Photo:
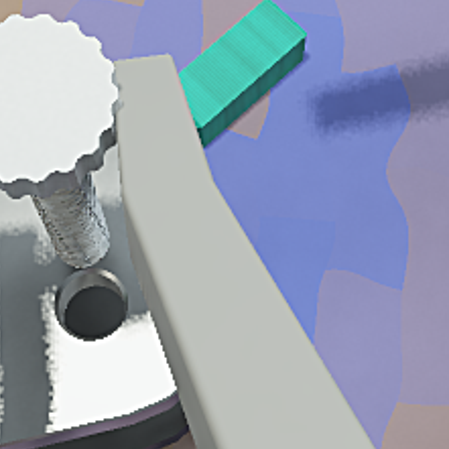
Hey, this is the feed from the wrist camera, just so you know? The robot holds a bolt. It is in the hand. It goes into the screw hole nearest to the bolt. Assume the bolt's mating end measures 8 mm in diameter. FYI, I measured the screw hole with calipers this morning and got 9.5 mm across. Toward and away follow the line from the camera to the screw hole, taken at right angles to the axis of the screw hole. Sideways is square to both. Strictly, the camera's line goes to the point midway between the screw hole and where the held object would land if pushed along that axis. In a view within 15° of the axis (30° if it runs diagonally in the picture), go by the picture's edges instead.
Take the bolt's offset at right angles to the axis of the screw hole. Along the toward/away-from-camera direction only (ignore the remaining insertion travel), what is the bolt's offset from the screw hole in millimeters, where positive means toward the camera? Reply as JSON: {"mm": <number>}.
{"mm": -7}

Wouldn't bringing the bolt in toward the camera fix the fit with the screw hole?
Yes

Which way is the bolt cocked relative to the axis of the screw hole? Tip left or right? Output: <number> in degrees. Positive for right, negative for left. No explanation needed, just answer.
0.7

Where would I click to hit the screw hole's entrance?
[91, 304]

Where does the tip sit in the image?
[82, 241]

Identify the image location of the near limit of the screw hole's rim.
[102, 335]

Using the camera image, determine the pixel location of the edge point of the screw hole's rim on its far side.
[80, 274]

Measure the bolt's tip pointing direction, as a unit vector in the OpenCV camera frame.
[0.06, 0.38, 0.92]

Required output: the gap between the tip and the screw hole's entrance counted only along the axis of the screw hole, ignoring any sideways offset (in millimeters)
6 mm

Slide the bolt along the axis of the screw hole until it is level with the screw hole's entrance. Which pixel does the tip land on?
[86, 253]

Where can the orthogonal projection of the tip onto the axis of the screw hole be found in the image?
[86, 293]
